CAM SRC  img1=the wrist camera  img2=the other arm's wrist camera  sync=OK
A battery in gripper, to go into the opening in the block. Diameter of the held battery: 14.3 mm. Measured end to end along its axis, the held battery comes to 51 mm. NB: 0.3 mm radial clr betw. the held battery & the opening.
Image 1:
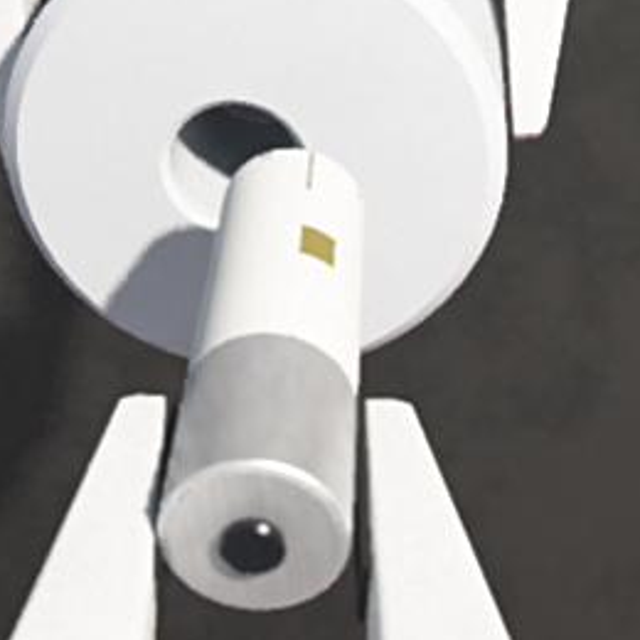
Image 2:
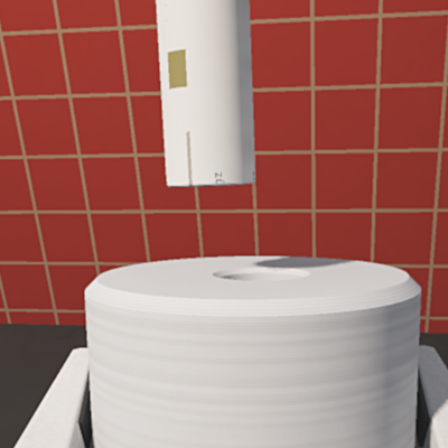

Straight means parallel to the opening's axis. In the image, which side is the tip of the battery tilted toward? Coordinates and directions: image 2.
Right

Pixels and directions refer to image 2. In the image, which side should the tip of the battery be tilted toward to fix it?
Left

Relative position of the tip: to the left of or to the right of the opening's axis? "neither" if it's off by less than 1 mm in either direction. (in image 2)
Left

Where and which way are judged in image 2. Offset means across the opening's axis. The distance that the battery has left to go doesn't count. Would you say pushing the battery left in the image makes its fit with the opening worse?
Yes

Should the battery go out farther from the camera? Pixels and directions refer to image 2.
Yes

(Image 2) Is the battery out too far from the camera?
No
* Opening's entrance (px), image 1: [234, 169]
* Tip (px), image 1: [292, 211]
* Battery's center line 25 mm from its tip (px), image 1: [276, 351]
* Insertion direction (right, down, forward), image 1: [0.12, -0.55, 0.83]
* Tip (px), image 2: [211, 185]
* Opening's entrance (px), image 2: [261, 273]
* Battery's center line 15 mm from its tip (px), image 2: [206, 88]
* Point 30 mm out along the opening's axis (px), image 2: [260, 87]
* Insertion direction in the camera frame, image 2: [0.01, 0.98, 0.20]
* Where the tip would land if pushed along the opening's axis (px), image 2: [213, 275]
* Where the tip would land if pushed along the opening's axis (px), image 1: [304, 145]
